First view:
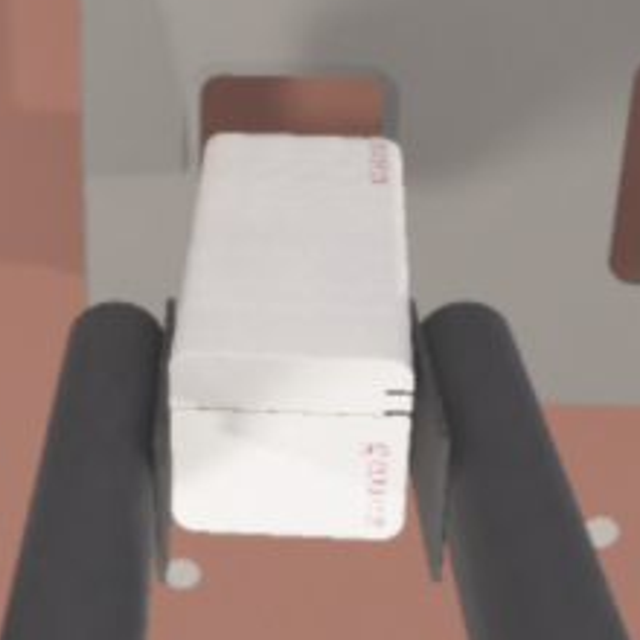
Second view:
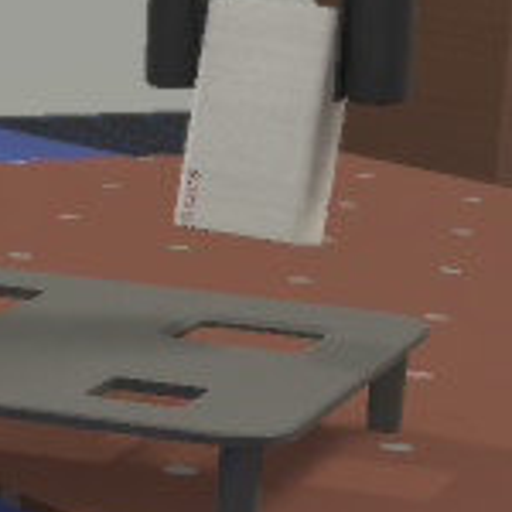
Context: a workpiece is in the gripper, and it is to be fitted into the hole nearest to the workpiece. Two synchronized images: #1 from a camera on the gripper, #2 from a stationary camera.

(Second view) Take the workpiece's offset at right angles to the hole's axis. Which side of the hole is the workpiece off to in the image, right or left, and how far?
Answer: Left, 1 mm
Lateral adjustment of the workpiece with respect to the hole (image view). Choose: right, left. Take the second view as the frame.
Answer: Right
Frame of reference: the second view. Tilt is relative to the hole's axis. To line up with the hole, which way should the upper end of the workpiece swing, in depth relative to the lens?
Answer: Toward the lens
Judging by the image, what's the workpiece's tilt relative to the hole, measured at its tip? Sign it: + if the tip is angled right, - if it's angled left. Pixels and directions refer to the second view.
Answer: -4.9°
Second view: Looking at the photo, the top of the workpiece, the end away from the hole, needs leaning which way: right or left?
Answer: left
